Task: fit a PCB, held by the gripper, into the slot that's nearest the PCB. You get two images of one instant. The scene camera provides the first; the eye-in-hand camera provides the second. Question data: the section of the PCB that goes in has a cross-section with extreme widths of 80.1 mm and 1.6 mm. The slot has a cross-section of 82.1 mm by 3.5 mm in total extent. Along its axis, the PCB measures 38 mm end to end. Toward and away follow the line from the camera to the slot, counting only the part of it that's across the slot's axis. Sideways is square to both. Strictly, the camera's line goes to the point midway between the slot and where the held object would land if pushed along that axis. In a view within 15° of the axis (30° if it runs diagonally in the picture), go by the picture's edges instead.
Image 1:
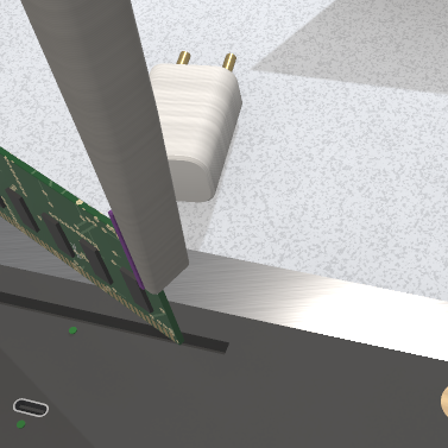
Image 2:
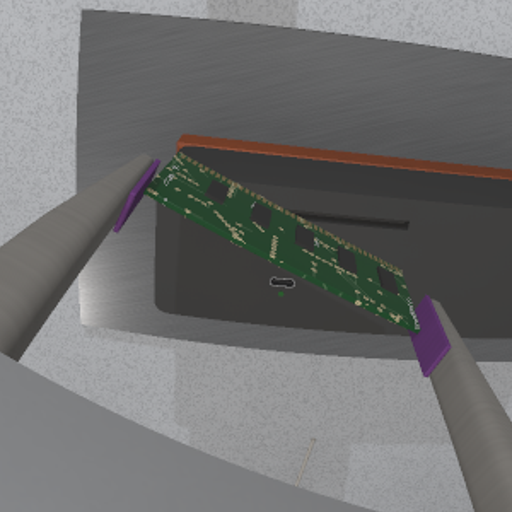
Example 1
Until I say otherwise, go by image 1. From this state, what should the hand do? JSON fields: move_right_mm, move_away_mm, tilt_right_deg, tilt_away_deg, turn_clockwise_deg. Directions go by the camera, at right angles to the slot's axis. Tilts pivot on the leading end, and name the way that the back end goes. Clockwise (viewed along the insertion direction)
{"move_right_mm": -4.1, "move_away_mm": -4.2, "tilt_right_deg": 0, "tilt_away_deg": -3, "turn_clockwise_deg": -22}
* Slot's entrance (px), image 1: [81, 316]
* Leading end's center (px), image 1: [73, 265]
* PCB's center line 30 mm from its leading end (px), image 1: [32, 186]
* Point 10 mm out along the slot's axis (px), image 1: [69, 295]
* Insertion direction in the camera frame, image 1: [0.05, 0.66, 0.75]
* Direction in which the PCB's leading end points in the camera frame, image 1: [0.07, 0.69, 0.72]
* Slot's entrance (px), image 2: [290, 214]
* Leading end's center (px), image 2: [291, 215]
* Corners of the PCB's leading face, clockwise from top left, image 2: [184, 154], [396, 266], [393, 270], [181, 158]
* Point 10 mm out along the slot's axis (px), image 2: [290, 226]
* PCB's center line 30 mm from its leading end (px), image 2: [288, 254]
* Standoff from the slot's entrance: 0.0148 m
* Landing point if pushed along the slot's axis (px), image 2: [291, 198]
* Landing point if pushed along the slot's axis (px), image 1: [90, 297]
